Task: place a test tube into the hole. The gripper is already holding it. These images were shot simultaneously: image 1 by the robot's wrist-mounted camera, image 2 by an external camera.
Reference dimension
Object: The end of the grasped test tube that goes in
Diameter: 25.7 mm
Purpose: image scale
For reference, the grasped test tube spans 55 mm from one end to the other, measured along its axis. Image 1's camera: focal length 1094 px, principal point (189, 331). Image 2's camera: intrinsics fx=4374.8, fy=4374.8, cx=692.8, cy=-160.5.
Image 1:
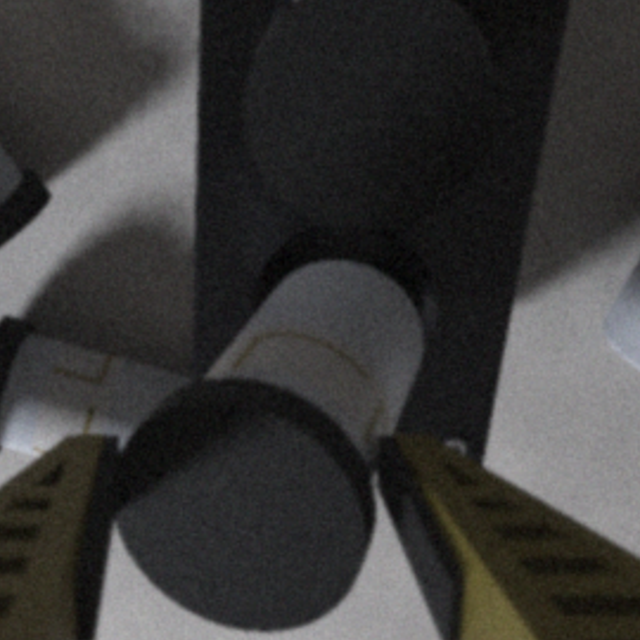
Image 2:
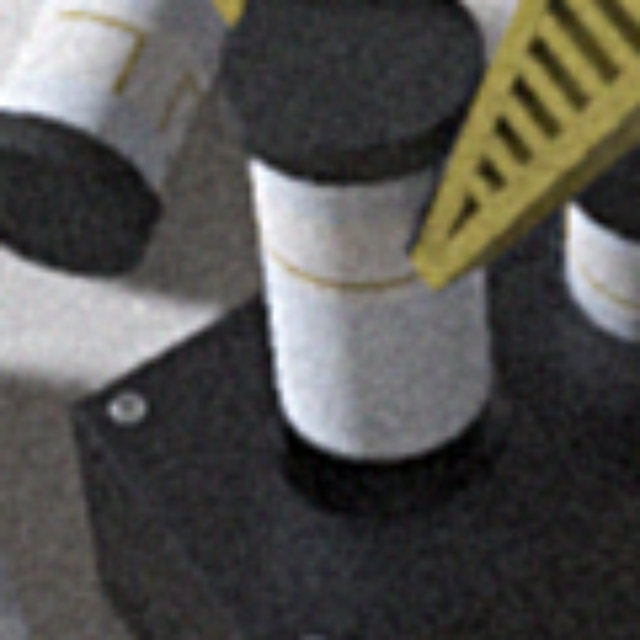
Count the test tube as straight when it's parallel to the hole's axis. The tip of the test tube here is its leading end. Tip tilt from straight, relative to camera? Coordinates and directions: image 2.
12.8° toward the camera.
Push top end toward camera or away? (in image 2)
toward
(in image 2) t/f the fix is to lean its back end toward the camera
true
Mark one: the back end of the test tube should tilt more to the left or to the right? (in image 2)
right
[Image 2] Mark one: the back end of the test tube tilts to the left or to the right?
left
